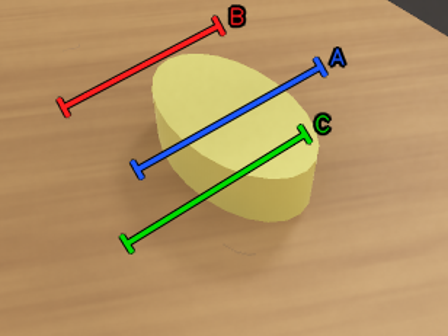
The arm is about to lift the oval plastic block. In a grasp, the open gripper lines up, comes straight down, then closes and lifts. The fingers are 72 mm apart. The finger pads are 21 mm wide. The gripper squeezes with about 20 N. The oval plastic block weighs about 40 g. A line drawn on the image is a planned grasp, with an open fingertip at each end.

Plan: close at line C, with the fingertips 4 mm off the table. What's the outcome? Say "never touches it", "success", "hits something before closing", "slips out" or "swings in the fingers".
success
